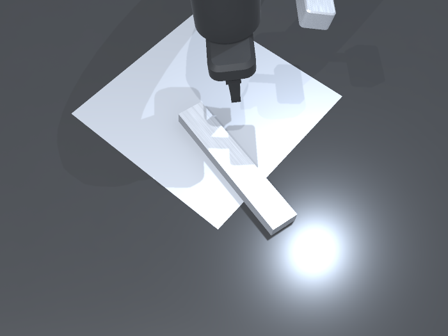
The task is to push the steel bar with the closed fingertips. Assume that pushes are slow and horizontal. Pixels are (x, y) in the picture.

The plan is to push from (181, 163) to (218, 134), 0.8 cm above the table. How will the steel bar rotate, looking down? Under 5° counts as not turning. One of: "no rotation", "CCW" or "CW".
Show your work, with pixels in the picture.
In the picture, it goes mostly right.
The center of mass is at (234, 164).
The push's line passes above the center of mass.
Pushing right, above the center of mass, turns it clockwise.
Answer: CW
